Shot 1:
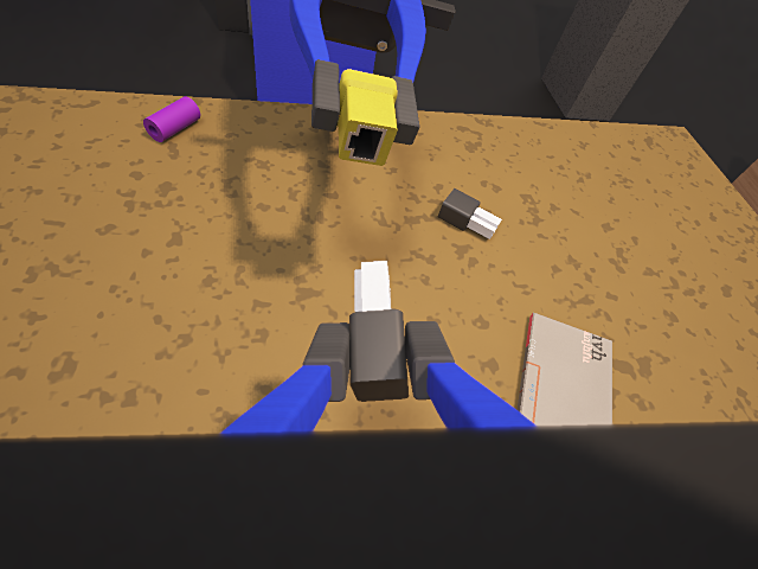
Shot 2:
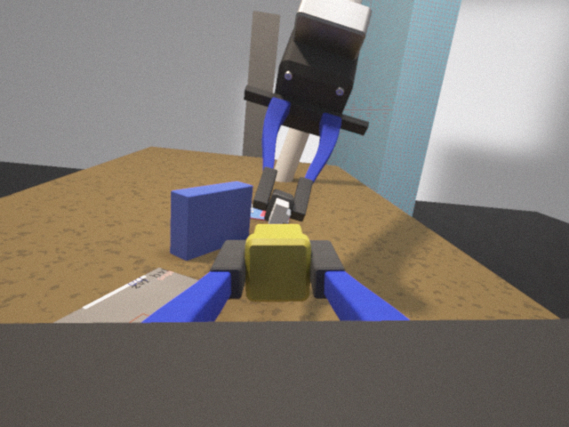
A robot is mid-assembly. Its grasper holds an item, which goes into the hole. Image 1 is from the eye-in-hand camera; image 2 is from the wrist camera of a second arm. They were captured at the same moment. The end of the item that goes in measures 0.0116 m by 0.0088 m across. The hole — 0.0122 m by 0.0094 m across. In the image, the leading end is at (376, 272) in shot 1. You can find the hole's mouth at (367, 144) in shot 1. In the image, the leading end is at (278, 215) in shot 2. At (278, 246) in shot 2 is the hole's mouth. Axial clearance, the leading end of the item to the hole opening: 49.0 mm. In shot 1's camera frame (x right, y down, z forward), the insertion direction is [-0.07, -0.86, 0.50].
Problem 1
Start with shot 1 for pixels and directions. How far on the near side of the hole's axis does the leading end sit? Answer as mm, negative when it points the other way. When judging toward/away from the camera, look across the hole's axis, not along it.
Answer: 0
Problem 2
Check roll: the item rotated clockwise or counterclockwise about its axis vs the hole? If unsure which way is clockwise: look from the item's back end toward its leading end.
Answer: counterclockwise
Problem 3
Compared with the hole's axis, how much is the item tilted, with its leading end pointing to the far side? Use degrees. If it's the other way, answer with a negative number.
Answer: 0
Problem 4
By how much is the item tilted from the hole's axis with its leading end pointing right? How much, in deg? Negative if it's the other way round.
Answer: +1
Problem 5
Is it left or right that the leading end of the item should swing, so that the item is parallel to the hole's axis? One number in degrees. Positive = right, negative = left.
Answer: -1
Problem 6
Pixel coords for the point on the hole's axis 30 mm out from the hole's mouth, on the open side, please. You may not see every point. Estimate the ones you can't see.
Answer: (372, 217)
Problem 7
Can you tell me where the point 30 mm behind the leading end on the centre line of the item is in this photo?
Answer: (380, 382)
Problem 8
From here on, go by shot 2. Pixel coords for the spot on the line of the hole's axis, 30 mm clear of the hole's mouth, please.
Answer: (278, 225)
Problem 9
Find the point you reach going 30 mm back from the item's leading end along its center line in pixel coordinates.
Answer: (279, 205)
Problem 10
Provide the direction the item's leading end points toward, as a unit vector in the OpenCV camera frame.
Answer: [0.02, 0.20, -0.98]
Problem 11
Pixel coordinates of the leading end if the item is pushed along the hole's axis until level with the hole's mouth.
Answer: (278, 246)
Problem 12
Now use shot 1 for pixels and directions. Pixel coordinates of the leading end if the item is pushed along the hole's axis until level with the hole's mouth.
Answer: (367, 143)
